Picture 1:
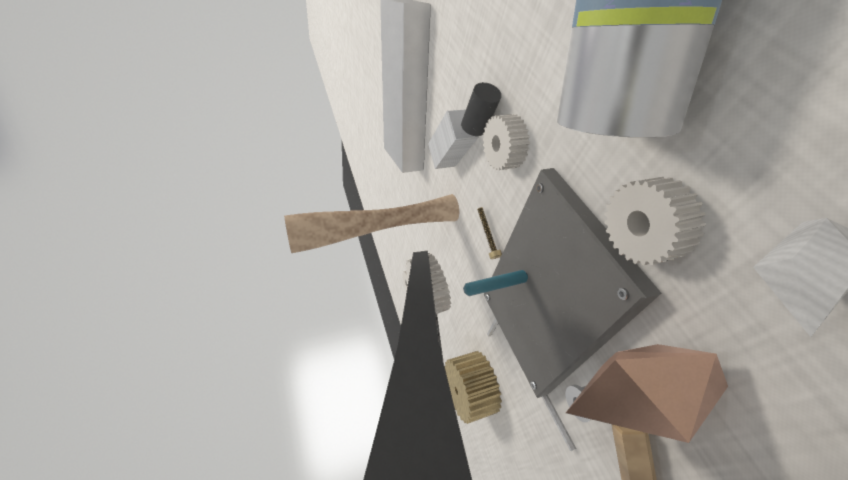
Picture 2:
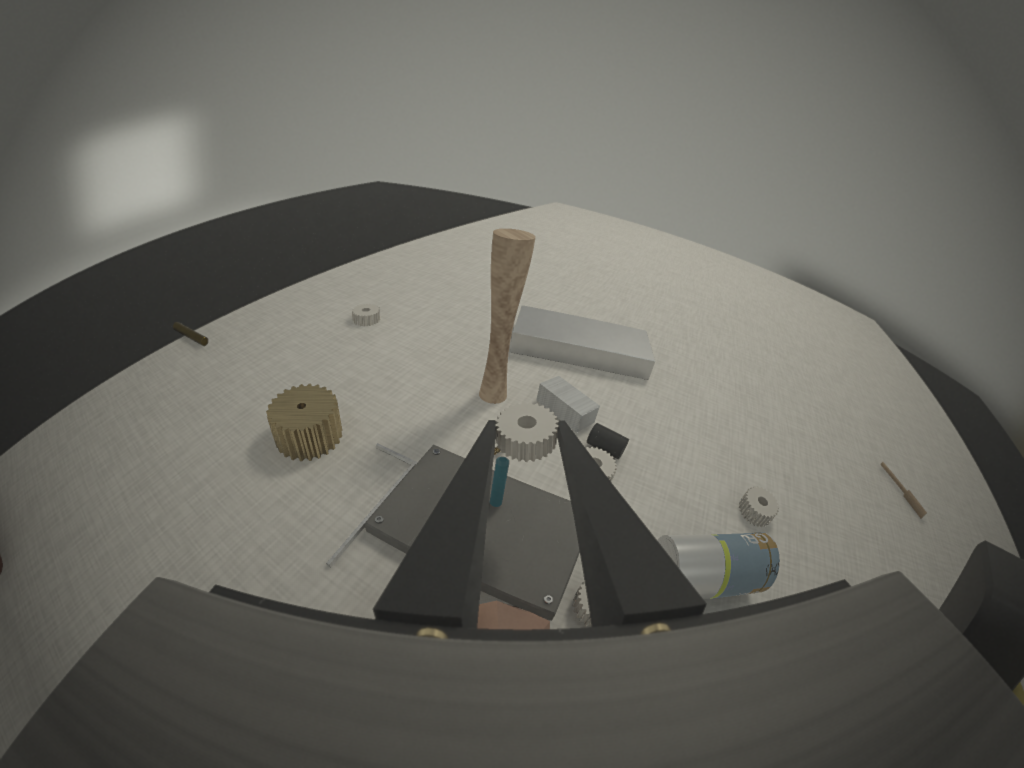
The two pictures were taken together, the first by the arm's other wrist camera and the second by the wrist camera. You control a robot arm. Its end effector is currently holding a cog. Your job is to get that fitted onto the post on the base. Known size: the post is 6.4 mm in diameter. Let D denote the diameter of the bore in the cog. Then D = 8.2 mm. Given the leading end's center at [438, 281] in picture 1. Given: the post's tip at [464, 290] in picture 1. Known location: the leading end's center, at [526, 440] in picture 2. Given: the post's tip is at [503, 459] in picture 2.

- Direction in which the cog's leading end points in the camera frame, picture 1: [0.92, -0.29, 0.25]
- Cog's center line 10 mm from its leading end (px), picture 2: [527, 422]
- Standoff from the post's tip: 13.6 mm
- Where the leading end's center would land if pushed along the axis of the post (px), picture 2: [521, 461]
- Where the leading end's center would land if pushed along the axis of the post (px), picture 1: [465, 274]
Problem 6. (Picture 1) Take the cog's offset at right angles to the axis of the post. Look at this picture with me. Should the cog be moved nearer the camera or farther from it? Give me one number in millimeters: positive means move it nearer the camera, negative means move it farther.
-5.4 mm
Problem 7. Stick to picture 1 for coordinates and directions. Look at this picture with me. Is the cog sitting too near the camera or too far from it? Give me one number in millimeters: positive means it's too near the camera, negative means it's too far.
+5.4 mm
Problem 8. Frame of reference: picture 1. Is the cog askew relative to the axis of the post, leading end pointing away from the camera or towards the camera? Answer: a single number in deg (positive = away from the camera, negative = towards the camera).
-4
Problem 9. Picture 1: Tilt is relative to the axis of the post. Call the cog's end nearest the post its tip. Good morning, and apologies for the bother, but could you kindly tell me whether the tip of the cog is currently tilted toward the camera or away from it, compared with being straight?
Toward
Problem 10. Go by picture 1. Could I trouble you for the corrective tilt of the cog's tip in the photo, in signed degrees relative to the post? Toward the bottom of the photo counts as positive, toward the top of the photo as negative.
+6°
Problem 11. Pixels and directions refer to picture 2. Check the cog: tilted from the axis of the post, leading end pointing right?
Yes
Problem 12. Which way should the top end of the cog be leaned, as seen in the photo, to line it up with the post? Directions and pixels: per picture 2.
Right
